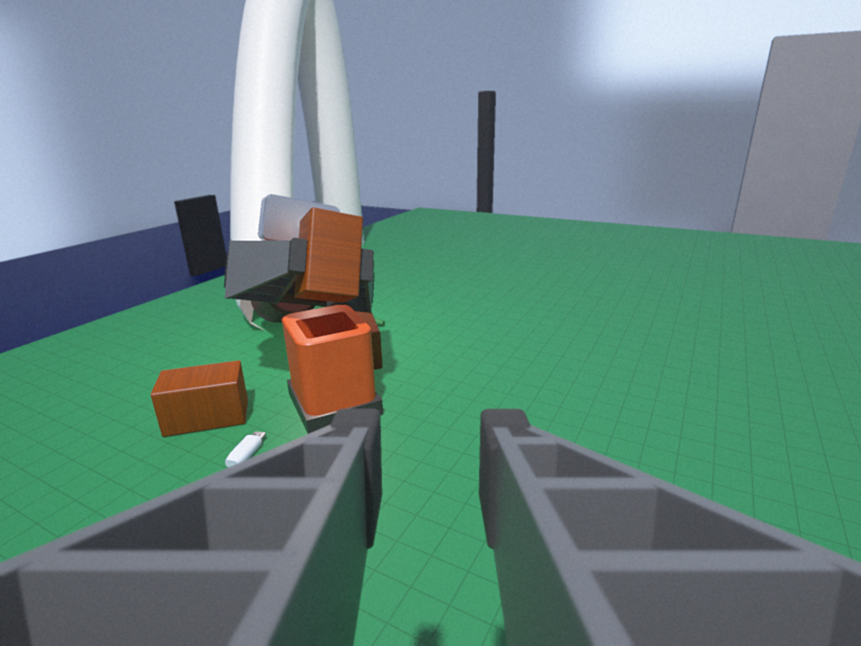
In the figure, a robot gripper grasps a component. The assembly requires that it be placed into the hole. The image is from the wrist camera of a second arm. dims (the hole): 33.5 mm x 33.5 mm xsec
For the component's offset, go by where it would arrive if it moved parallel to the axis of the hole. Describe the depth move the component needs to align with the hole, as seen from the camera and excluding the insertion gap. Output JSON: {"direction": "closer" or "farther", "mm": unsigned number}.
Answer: {"direction": "farther", "mm": 4.7}
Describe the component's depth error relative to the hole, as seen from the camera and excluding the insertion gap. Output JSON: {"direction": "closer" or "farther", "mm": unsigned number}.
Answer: {"direction": "closer", "mm": 4.7}
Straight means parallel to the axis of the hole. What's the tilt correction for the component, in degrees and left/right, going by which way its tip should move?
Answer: 10° right
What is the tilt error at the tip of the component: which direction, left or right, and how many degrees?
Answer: Left, 10°
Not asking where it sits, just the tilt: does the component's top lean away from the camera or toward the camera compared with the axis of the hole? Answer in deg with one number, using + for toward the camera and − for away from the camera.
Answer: -28
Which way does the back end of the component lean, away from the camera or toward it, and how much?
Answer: Away from the camera, 28 degrees.
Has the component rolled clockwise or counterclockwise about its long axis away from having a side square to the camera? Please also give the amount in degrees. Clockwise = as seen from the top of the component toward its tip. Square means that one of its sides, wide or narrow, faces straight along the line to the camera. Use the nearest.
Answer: 15 degrees counterclockwise
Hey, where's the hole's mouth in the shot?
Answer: (326, 324)
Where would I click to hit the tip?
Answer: (325, 297)
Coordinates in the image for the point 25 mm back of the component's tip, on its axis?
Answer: (328, 257)
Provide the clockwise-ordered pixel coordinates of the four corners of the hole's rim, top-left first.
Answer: (294, 320), (343, 311), (359, 328), (307, 339)
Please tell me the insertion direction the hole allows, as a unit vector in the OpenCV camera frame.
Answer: [0.02, 0.92, 0.39]
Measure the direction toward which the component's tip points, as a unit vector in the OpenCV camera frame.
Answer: [-0.04, 0.99, -0.11]
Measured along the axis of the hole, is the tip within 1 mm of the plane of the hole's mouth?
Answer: no
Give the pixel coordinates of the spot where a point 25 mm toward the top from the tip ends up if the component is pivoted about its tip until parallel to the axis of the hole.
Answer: (321, 258)
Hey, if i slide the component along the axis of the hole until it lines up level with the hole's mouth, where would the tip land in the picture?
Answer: (329, 327)
